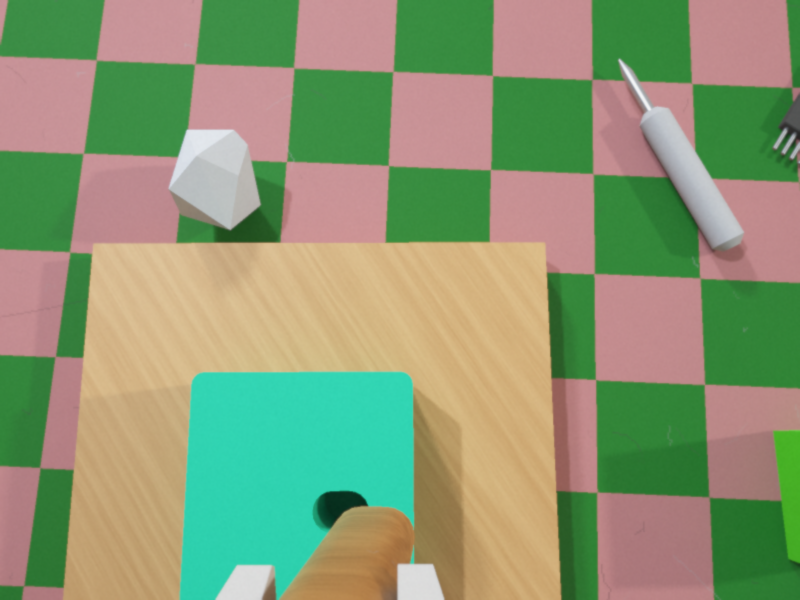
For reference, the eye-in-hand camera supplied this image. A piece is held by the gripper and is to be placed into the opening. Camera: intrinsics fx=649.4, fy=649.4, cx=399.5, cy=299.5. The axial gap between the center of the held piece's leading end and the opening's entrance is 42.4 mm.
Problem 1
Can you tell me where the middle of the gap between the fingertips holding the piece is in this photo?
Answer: x=337, y=596
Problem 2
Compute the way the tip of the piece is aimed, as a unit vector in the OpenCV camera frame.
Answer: [0.07, 0.11, 0.99]
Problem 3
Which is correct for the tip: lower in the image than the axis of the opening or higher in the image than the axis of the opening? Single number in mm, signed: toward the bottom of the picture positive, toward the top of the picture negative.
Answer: -2.6
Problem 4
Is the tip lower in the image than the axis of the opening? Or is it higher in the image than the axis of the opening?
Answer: Higher
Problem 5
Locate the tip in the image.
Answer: x=373, y=536
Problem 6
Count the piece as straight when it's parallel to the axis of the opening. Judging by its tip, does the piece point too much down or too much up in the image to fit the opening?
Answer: up
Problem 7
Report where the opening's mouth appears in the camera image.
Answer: x=340, y=511
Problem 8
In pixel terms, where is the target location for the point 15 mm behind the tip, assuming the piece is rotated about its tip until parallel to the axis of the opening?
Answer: x=368, y=560
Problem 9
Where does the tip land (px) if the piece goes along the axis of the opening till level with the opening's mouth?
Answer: x=382, y=498
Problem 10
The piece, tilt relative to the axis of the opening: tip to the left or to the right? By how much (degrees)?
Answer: 4 degrees right
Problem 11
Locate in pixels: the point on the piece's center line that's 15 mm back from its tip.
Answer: x=358, y=571
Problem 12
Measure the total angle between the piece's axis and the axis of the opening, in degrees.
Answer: 6
